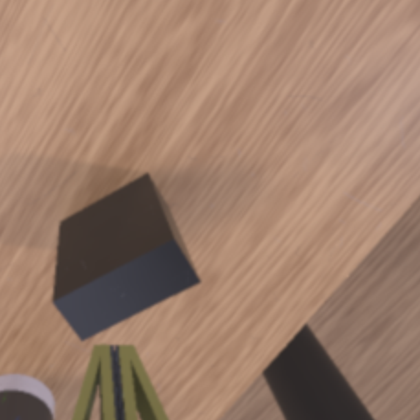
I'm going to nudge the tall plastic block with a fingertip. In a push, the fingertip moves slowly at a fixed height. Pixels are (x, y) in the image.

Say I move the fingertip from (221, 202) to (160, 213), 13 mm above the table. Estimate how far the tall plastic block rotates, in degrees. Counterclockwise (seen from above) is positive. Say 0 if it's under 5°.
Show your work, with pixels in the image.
In the image, it goes mostly left.
The center of mass is at (118, 246). Projected to the push's height, it's at (114, 222).
The push's line passes through the center of mass.
Pushing left, through the center of mass, slides it with almost no turn.
Answer: 0
